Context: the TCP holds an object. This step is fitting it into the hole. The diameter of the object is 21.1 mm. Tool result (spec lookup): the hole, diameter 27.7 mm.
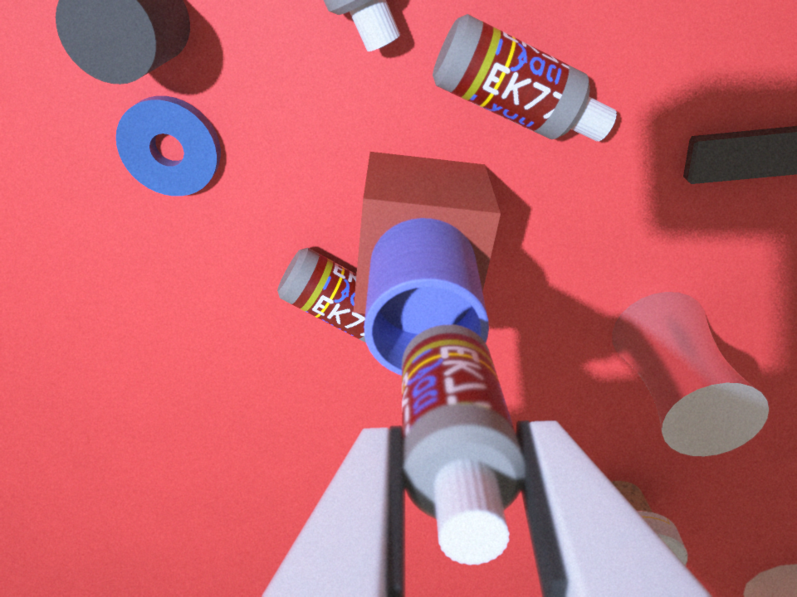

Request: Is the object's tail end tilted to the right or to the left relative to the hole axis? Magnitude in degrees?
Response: right, 1°
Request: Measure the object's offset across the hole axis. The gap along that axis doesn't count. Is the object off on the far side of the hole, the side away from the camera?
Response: Yes
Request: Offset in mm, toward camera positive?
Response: -0.8 mm
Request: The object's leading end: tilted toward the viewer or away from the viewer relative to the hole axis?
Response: away
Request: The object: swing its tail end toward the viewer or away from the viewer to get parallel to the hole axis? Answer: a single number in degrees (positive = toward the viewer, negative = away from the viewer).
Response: -11
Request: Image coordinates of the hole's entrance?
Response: (426, 332)
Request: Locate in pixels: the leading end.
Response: (446, 360)
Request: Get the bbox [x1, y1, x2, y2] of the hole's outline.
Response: [372, 286, 481, 374]
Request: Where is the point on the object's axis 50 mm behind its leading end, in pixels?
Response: (469, 512)
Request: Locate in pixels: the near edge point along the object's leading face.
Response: (443, 328)
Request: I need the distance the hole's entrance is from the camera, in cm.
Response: 14.8 cm
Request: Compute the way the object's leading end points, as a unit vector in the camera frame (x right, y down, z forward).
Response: [0.00, -0.38, 0.92]
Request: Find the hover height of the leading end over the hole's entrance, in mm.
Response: 10.6 mm
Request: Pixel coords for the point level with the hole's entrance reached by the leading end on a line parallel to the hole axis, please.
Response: (443, 334)
